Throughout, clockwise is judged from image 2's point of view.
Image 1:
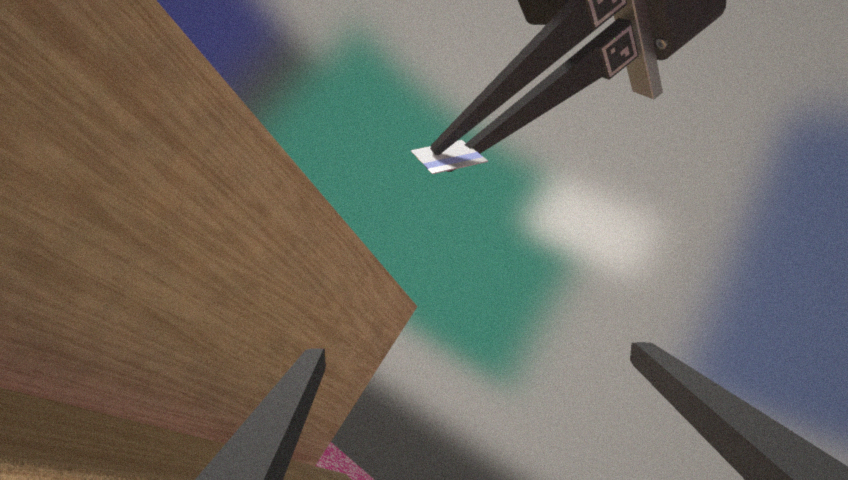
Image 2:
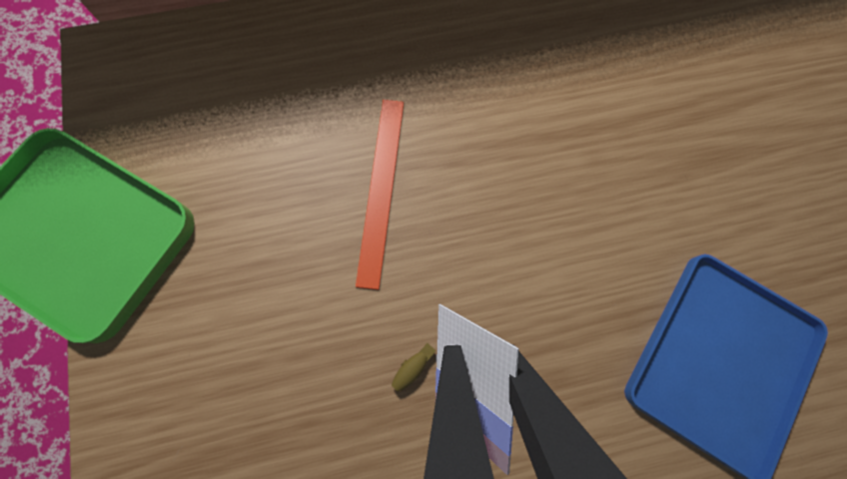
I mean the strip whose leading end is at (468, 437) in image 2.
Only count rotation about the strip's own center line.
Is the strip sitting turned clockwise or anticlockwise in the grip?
anticlockwise
